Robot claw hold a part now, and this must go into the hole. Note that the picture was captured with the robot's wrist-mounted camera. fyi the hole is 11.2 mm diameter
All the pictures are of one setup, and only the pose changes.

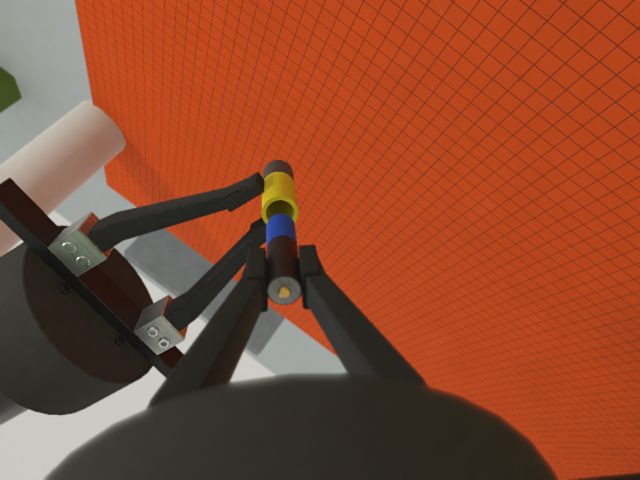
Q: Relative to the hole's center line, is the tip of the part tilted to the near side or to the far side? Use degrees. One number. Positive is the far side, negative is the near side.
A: 0

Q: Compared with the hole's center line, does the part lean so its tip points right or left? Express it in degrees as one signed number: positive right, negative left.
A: 0

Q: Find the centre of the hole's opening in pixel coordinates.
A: (280, 213)

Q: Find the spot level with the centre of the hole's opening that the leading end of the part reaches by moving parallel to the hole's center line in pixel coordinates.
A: (280, 213)

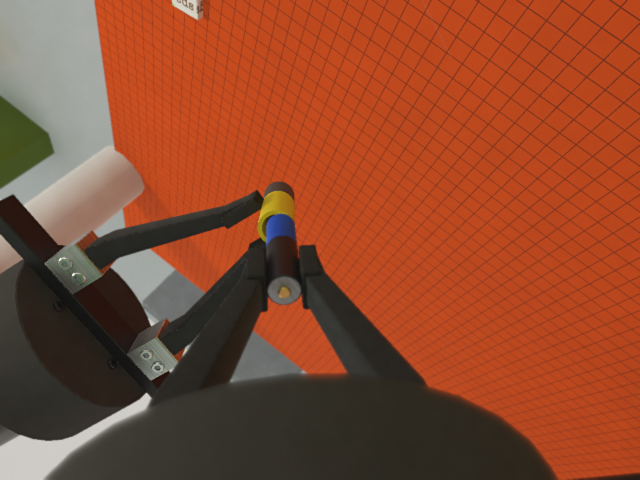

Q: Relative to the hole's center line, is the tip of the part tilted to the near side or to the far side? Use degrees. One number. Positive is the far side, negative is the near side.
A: -6

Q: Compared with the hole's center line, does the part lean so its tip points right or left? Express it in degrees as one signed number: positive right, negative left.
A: -3

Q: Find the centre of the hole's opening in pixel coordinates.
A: (276, 228)

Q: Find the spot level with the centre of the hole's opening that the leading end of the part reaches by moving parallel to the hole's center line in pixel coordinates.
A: (281, 220)

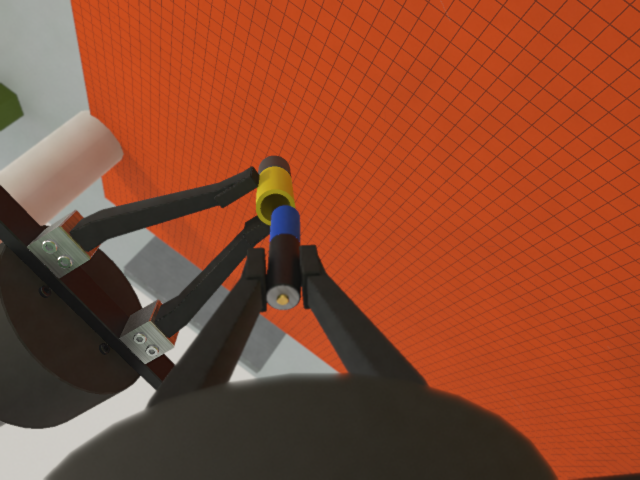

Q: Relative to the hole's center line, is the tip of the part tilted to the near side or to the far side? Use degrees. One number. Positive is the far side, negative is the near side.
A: -10

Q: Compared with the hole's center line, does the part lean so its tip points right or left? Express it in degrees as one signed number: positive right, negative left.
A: 3

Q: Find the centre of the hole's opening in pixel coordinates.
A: (275, 208)

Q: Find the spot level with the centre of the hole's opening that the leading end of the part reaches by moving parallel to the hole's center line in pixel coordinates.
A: (285, 216)

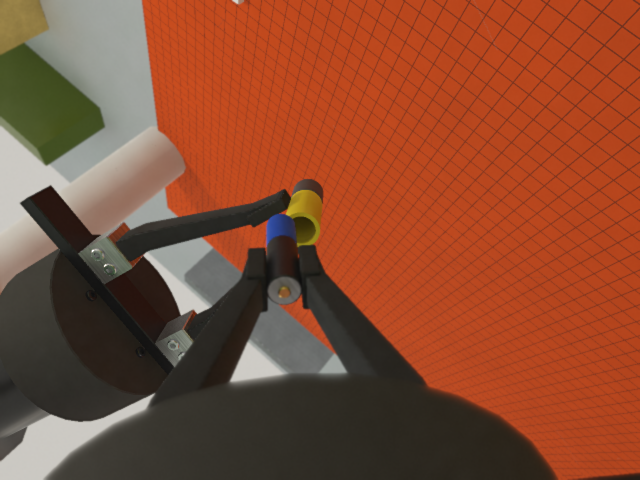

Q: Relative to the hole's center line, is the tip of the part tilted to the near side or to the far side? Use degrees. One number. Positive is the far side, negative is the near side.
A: -2

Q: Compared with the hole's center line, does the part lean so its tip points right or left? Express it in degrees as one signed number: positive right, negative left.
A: -8

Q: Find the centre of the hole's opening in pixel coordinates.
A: (301, 230)

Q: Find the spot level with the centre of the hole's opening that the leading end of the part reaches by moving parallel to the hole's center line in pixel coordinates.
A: (282, 221)
